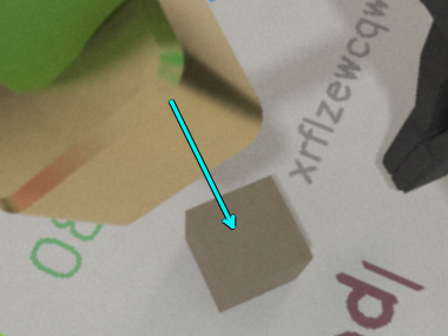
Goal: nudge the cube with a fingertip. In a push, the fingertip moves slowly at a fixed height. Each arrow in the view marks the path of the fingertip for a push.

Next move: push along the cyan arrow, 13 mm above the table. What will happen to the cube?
It slides along with almost no turn.
